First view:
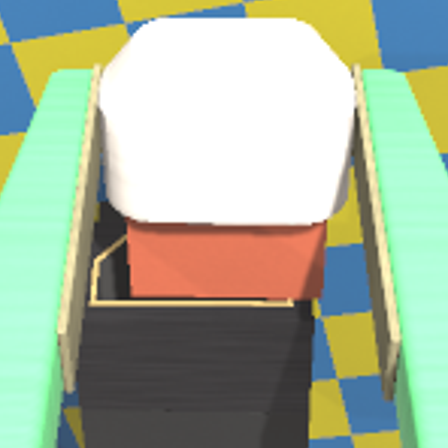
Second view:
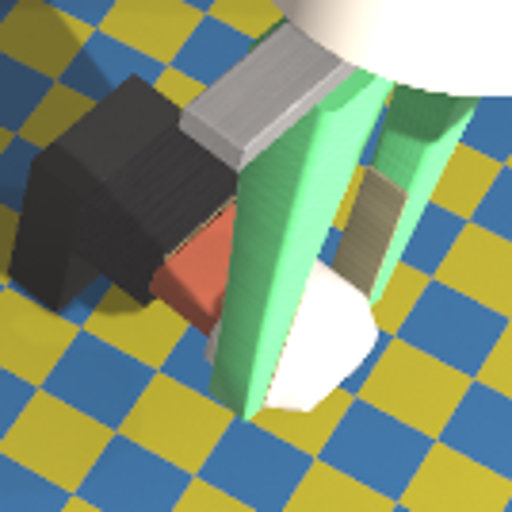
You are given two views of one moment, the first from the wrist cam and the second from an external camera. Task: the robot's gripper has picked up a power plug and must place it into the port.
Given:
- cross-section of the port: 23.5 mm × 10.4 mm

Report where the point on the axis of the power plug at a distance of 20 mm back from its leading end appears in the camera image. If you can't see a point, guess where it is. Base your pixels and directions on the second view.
(273, 318)
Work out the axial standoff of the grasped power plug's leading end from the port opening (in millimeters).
0.2
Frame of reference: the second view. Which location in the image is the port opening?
(203, 238)
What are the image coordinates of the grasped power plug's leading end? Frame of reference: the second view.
(189, 252)
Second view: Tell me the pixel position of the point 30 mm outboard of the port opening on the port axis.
(331, 336)
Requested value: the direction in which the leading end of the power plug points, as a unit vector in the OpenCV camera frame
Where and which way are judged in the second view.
[-0.68, -0.57, 0.46]
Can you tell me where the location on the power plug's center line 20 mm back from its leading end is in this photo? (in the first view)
(225, 150)
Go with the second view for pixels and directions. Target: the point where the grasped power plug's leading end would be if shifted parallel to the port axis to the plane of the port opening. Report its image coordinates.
(188, 251)
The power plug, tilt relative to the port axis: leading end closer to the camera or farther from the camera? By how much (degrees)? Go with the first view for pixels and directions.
0 deg
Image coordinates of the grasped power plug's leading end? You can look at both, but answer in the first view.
(226, 267)
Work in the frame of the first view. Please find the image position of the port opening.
(191, 268)
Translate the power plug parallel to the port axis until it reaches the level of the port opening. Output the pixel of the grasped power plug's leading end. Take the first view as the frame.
(226, 268)
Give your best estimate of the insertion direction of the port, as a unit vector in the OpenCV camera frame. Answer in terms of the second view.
[-0.68, -0.56, 0.47]
